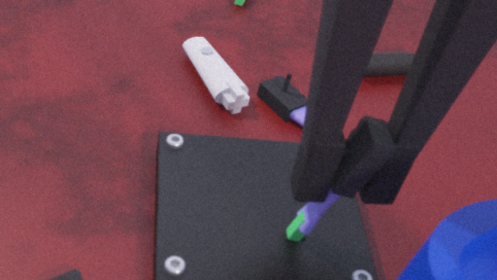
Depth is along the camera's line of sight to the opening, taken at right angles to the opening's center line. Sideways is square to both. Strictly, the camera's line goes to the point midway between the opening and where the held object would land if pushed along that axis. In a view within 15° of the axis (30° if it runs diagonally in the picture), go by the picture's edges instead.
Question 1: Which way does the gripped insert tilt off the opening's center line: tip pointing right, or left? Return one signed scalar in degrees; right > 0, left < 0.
-11

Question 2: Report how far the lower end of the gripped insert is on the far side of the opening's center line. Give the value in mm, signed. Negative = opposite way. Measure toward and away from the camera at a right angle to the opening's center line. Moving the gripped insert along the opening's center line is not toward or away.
-1

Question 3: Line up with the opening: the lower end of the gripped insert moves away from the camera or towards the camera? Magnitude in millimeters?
Away, 1 mm

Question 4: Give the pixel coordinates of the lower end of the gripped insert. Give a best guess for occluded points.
[293, 235]

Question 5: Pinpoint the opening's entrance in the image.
[297, 235]

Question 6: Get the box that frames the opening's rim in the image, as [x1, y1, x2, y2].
[288, 228, 305, 242]

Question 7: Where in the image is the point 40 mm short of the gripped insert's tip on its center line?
[370, 143]

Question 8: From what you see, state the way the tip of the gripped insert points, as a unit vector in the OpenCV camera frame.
[-0.27, 0.58, 0.77]

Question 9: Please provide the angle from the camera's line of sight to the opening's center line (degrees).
42 degrees

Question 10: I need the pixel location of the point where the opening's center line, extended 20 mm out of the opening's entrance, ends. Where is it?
[317, 191]

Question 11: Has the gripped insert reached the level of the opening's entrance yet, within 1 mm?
Yes

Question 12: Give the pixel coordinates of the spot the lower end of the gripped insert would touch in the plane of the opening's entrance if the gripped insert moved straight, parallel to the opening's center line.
[292, 236]

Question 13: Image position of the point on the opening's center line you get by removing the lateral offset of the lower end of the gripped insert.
[297, 234]
